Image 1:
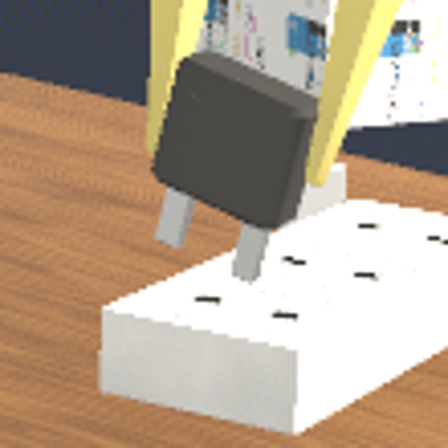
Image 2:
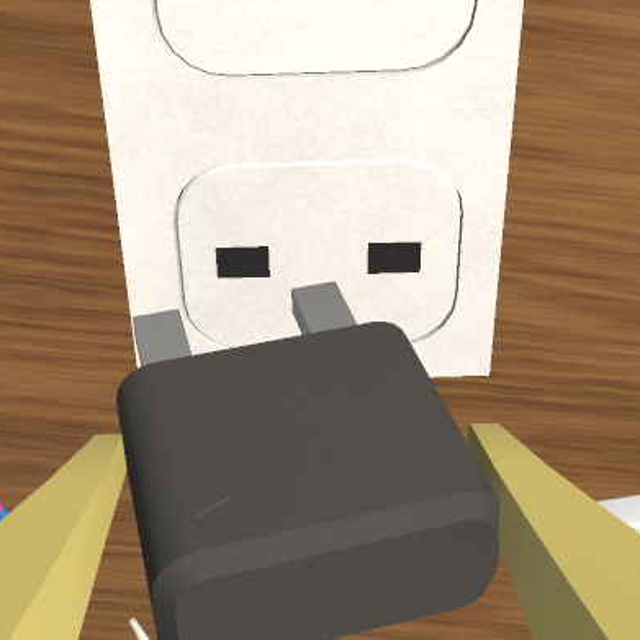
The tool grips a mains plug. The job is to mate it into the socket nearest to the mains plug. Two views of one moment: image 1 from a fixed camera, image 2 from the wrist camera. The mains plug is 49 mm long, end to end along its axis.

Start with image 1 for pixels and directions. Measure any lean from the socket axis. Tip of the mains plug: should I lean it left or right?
Right.

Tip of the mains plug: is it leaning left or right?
Left.

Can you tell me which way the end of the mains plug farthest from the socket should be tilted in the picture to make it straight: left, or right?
Left

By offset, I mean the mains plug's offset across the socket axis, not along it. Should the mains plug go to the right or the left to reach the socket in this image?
The right

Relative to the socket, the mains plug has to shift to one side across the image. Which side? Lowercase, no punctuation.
right

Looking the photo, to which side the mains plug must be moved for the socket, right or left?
Right

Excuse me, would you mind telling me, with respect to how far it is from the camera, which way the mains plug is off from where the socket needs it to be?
Too far from the camera

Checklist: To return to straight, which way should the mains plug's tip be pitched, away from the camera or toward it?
The tip should be pitched 7° toward the camera.

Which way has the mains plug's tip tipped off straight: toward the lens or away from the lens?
Away from the lens, by 7°.

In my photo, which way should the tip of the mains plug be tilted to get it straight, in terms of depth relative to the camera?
Toward the camera
